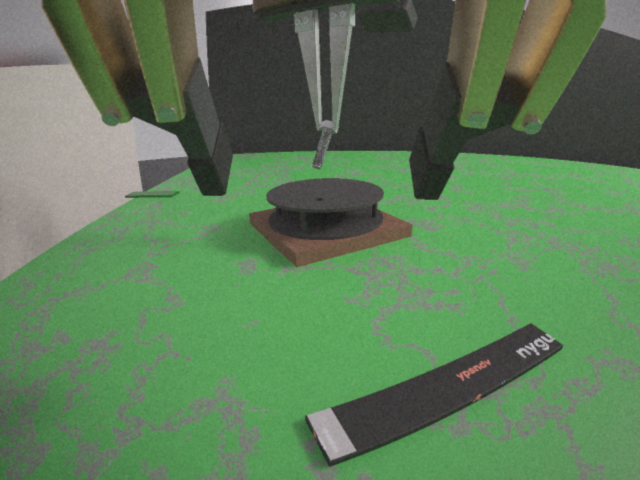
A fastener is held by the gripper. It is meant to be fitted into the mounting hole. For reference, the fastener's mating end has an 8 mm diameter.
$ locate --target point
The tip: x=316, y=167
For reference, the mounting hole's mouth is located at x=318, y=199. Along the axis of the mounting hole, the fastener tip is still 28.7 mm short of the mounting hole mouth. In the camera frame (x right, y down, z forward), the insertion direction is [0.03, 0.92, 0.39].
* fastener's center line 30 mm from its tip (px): x=327, y=132
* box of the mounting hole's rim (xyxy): [313, 198, 323, 200]
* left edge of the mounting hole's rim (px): x=313, y=199
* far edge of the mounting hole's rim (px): x=318, y=198
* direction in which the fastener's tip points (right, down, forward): [-0.28, 0.95, -0.10]
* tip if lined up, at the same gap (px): x=317, y=164
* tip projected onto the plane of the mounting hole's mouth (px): x=317, y=203

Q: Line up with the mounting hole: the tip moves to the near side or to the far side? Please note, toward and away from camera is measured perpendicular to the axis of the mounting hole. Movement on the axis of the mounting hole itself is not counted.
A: far side

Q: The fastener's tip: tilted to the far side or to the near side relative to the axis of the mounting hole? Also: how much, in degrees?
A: near side, 29°

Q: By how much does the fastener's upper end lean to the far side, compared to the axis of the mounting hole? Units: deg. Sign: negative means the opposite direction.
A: 29

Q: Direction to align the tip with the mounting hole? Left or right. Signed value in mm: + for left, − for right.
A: -1.0

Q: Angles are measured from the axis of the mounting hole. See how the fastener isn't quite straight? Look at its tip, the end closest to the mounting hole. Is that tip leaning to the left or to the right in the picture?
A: Left

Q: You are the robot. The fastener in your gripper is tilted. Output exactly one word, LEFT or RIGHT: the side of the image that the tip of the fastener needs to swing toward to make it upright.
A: RIGHT
